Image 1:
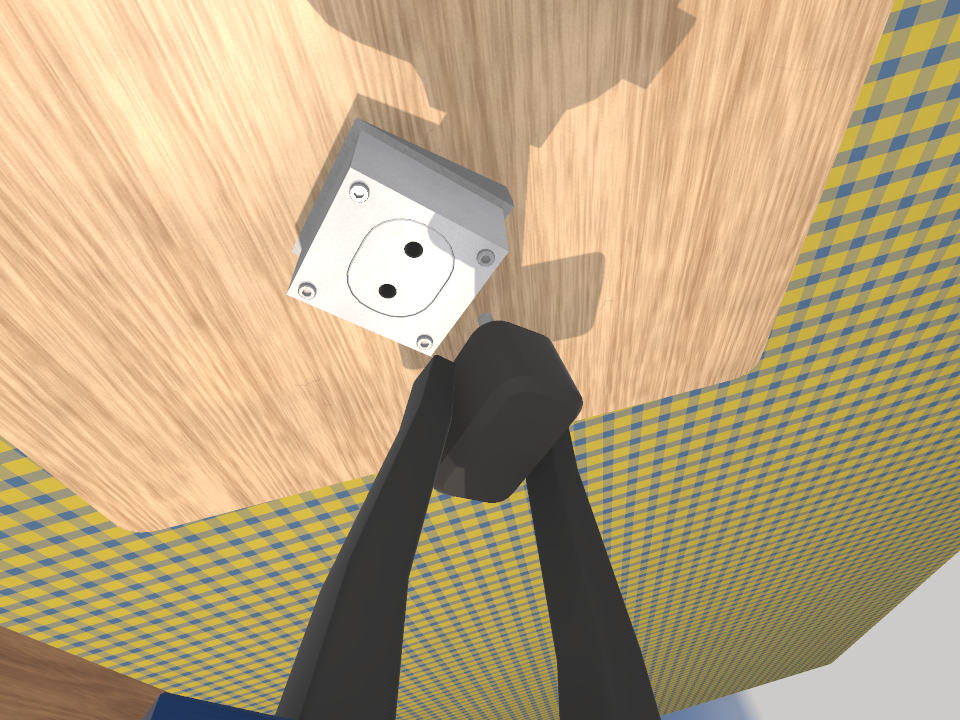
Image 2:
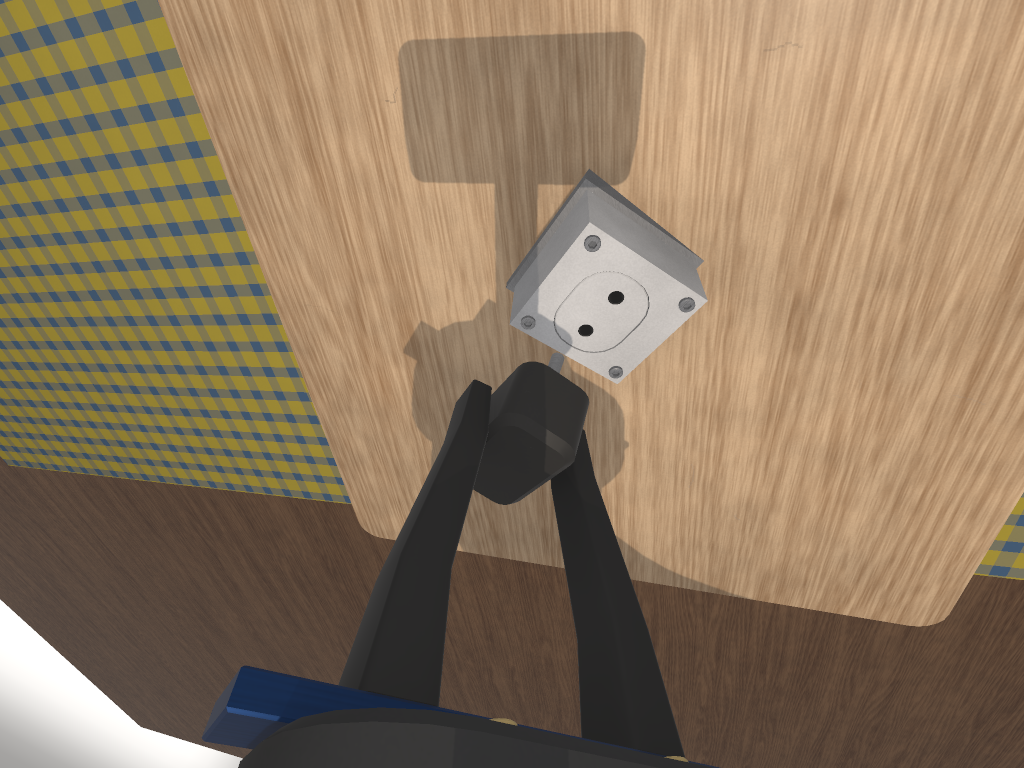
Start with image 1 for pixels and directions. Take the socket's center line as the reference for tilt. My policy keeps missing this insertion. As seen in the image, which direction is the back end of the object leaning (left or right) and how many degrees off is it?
Right, 12 degrees
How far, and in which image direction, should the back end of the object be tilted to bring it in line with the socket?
12° to the left
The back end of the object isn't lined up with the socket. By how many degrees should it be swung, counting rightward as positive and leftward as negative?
-12°
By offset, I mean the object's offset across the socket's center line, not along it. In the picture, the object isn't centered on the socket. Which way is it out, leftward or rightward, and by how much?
Rightward, 21.6 mm
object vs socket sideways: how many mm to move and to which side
21.6 mm, left
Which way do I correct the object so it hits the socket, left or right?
left
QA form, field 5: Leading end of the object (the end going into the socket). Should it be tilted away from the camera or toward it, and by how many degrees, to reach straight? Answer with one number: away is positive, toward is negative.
-2°
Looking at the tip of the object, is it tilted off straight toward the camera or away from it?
Away
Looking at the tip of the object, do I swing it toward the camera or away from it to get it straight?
Toward
